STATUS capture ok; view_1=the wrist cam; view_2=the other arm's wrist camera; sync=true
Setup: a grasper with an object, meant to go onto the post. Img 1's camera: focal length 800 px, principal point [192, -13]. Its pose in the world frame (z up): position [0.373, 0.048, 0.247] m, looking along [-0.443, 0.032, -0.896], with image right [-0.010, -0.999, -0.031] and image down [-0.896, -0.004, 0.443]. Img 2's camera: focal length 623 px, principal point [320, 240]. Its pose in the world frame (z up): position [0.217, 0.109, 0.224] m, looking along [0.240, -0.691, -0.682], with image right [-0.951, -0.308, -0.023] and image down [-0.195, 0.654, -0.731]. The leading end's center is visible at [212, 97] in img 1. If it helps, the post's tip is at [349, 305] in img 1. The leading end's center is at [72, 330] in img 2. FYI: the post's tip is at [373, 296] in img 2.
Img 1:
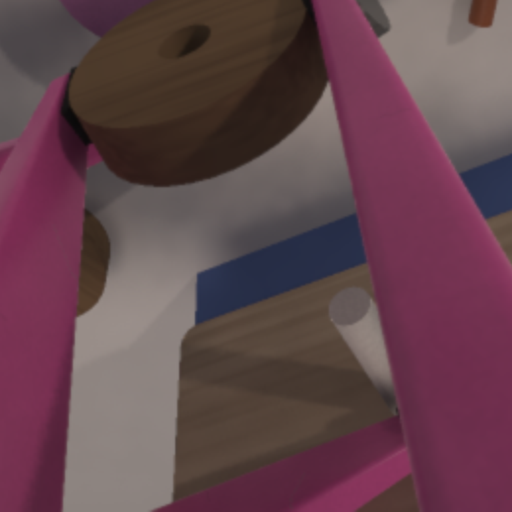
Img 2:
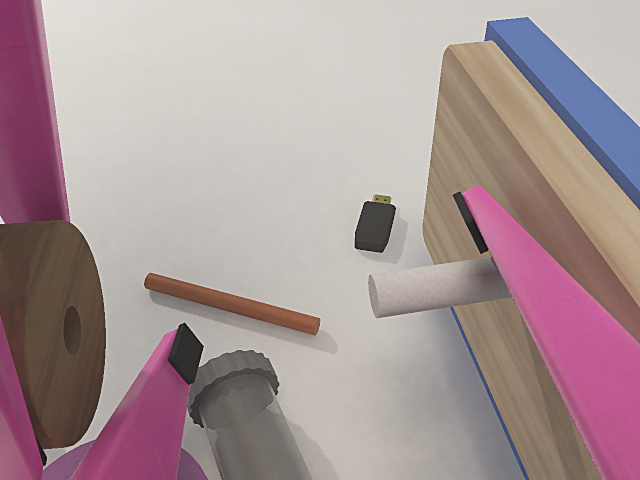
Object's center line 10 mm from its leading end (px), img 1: [190, 53]
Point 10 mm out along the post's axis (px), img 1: [329, 275]
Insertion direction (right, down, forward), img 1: [0.48, 0.79, 0.38]
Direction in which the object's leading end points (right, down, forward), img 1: [0.39, 0.83, 0.40]
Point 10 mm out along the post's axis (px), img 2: [327, 303]
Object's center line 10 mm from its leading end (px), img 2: [22, 334]
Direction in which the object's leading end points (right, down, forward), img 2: [1.00, -0.07, 0.05]
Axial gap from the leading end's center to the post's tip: 0.0622 m
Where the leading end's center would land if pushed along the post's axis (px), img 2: [373, 285]
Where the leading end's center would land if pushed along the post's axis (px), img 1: [352, 317]

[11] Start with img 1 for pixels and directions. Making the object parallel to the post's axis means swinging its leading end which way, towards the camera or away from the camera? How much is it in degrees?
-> Towards, 2°

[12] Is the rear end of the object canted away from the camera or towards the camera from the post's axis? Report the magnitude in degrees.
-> Towards, 2°

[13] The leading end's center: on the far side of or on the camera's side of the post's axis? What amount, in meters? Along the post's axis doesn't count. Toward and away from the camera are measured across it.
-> Camera's side, 0.0030 m

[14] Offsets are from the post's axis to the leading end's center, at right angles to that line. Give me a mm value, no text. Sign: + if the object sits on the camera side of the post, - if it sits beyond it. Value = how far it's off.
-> 3.0

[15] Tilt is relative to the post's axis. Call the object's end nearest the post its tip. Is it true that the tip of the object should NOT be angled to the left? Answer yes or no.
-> yes

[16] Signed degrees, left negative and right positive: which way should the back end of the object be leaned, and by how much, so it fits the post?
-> -5°

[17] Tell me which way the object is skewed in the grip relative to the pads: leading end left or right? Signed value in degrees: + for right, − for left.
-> -6
